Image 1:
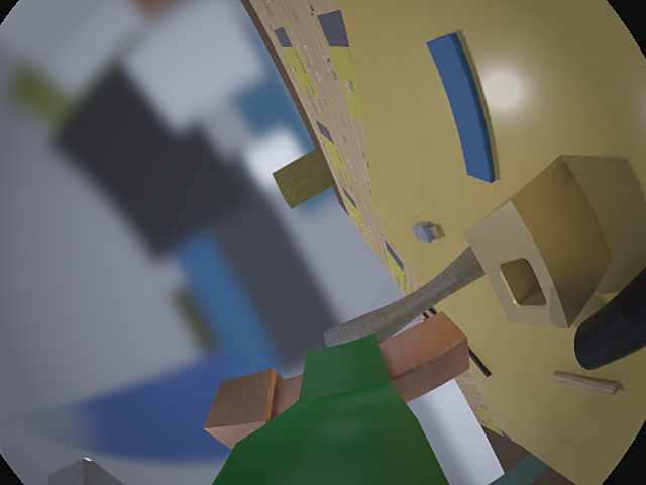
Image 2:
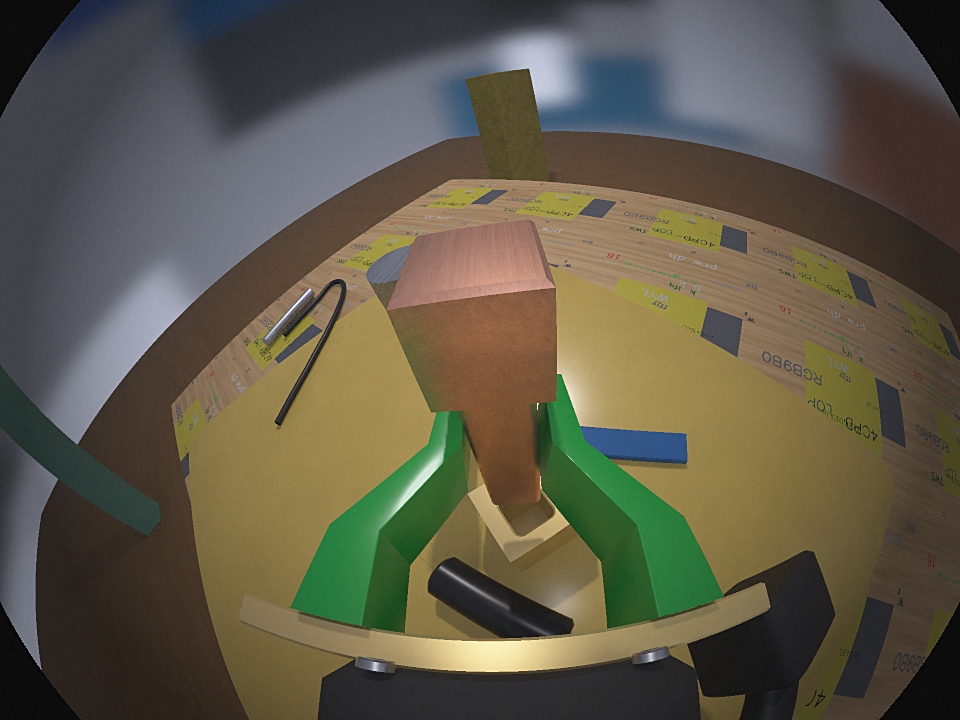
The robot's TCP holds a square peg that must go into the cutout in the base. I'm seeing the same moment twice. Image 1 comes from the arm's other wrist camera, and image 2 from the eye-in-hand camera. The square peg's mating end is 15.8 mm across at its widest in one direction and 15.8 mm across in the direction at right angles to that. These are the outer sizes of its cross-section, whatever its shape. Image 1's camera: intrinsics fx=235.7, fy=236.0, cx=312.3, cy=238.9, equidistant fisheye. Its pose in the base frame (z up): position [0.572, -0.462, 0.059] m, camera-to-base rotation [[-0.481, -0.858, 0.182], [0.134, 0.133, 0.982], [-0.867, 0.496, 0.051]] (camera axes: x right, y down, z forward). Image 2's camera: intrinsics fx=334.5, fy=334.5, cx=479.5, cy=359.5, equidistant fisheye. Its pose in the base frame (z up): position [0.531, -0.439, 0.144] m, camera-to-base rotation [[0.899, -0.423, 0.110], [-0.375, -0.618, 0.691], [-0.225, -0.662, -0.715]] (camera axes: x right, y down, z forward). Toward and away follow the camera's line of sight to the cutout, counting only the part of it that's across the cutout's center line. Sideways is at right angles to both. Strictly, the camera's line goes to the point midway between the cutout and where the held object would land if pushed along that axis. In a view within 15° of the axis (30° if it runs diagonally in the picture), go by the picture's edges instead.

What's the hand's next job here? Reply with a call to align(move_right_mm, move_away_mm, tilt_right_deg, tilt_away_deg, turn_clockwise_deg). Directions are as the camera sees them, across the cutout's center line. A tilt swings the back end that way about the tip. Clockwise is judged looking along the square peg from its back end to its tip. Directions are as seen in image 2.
align(0.1, -0.5, -4, -1, -29)
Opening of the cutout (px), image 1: x=521, y=285
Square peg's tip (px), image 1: x=455, y=339
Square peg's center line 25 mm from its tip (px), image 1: x=382, y=378
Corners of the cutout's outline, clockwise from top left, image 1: x=496, y=266, x=526, y=258, x=547, y=307, x=516, y=306
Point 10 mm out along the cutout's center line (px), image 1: x=502, y=302
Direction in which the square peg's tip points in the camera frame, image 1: [0.90, -0.43, -0.08]
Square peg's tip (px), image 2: x=515, y=481
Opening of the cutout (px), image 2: x=525, y=508
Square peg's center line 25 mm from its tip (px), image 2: x=508, y=444
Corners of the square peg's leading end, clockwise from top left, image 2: x=491, y=462, x=537, y=458, x=540, y=501, x=491, y=505
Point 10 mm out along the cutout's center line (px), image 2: x=522, y=501
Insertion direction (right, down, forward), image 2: [0.22, 0.66, 0.71]
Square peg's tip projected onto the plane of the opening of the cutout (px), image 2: x=525, y=507
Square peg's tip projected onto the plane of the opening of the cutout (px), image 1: x=520, y=285
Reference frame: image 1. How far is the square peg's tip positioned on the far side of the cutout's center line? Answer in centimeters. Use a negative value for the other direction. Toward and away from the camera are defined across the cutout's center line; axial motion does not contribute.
0.0
